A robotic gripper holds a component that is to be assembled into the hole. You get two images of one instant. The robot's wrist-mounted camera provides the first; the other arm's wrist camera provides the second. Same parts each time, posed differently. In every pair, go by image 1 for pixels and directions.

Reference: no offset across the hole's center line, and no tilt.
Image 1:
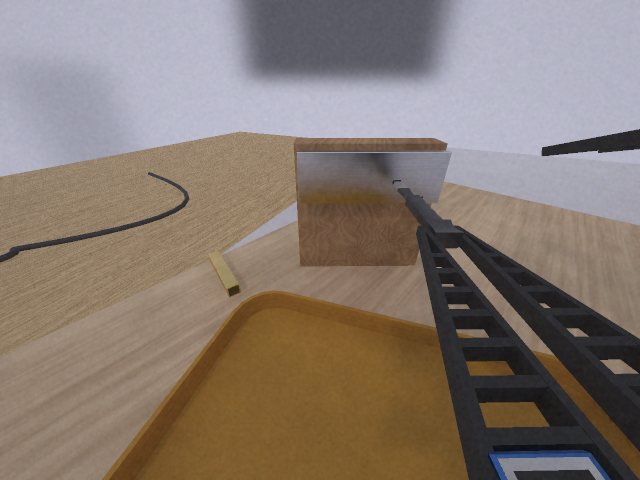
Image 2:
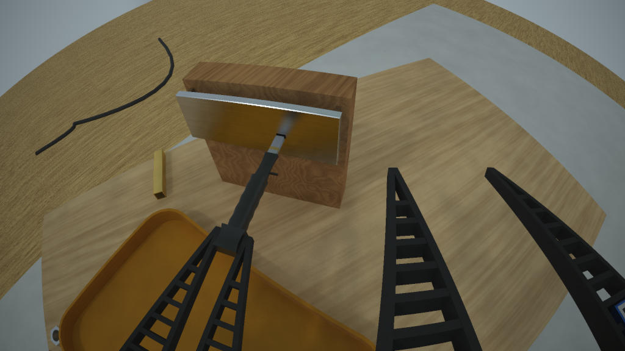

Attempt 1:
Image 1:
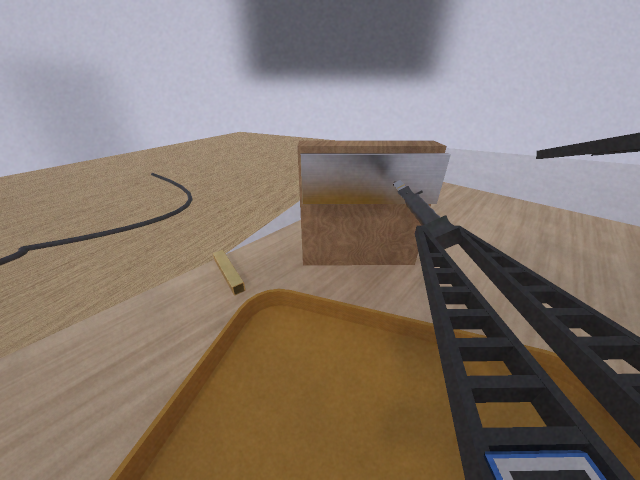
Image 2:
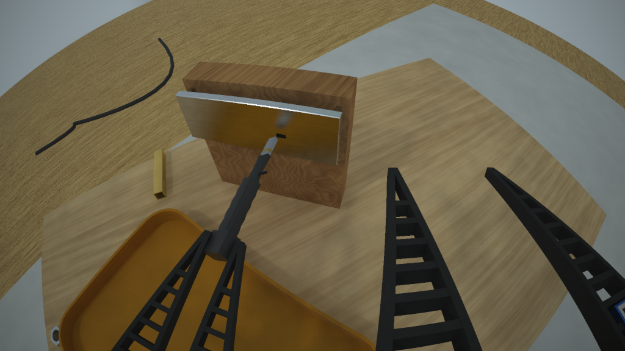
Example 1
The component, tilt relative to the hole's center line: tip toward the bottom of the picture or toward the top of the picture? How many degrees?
0.0°
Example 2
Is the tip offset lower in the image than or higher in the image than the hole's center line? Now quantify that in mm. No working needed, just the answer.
3 mm higher
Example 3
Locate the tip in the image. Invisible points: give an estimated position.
(397, 182)
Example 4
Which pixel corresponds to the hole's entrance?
(397, 183)
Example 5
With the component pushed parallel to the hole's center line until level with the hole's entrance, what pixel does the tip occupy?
(394, 180)
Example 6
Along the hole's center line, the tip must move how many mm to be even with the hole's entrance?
5 mm

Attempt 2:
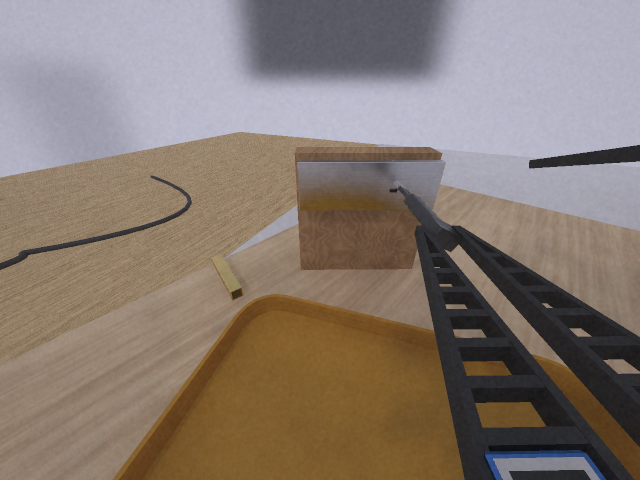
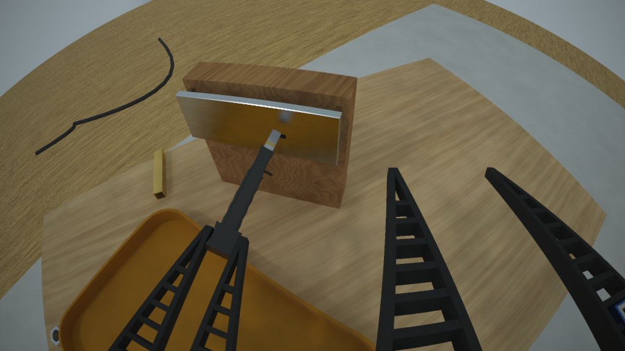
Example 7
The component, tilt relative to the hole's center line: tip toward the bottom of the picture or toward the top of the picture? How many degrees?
0.0°
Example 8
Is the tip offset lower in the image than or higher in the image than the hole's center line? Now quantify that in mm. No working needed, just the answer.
7 mm higher
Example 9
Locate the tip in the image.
(397, 182)
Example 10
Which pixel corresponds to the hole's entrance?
(393, 190)
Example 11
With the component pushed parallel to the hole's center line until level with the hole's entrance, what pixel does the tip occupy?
(395, 180)
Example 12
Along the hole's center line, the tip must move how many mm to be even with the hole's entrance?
5 mm

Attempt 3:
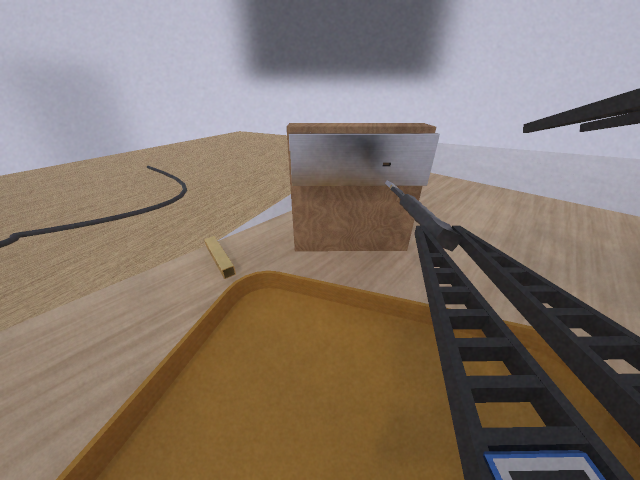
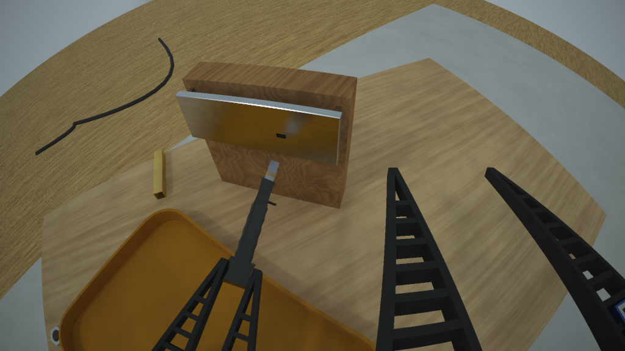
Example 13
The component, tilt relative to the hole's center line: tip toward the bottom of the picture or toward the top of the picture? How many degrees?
0.1° up
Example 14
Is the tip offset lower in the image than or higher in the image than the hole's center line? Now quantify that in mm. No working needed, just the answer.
10 mm lower
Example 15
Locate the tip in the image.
(388, 182)
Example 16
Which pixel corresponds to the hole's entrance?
(386, 164)
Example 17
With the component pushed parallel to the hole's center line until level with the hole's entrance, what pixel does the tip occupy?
(384, 177)
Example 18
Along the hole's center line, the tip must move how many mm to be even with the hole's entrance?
12 mm
